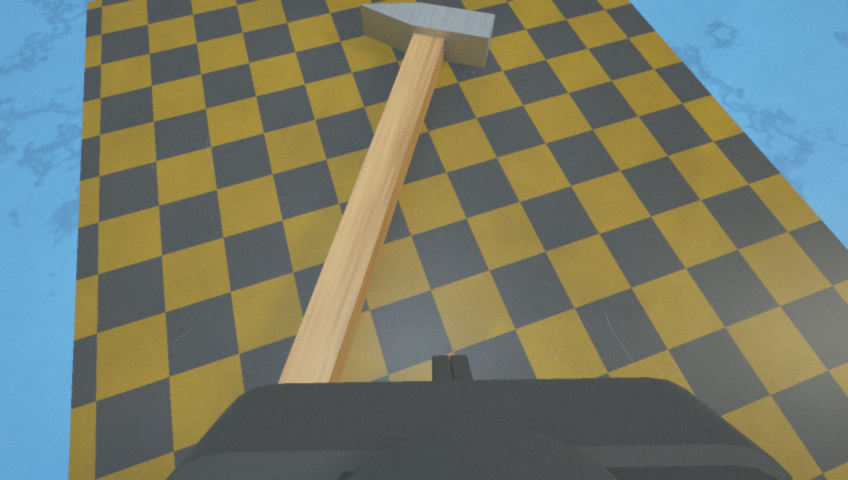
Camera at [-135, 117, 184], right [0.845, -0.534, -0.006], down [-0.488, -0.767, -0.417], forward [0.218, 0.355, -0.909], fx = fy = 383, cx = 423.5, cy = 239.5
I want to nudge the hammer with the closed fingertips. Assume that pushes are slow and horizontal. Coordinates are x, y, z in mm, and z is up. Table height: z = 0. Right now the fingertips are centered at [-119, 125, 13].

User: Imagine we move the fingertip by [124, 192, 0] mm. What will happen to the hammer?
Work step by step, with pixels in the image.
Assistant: The push goes from [449, 375] to [443, 15].
In the image, it goes mostly up.
The center of mass is at [430, 51].
The push's line passes right of the center of mass.
Pushing up, right of the center of mass, turns it counterclockwise.
Answer: It slides, and turns counterclockwise by about 15° (seen from above).

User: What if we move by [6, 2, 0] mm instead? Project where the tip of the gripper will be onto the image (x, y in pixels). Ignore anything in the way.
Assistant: [458, 364]

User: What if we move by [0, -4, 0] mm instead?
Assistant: [454, 383]

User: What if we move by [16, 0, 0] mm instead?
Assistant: [479, 354]
